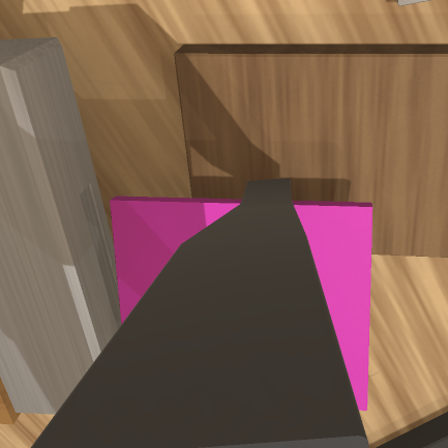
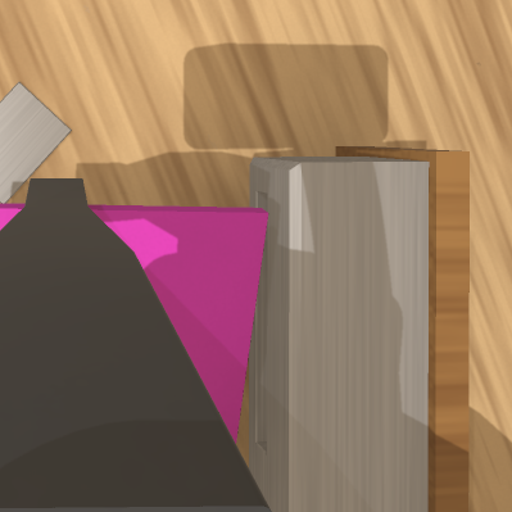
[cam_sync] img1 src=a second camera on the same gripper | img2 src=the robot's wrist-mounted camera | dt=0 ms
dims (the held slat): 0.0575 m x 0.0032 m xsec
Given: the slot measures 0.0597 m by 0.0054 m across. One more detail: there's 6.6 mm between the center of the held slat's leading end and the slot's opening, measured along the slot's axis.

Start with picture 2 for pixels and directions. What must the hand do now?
Roll the held slat 12° counterclockwise, as seen from its tail end. Move the held slat 2.6 mm up in the image and 7.2 mm away from the camera. Then slide it straight in.
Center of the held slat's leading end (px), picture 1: (121, 298)
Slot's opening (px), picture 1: (110, 279)
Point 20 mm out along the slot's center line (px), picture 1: (177, 280)
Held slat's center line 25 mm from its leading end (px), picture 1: (211, 303)
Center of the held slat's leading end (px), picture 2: (248, 333)
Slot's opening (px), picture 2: (261, 320)
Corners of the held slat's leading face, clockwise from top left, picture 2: (262, 207), (269, 212), (235, 451), (230, 441)
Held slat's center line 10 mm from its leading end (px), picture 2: (205, 334)
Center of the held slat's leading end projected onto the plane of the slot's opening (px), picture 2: (276, 332)
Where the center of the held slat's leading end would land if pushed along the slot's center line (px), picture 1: (98, 298)
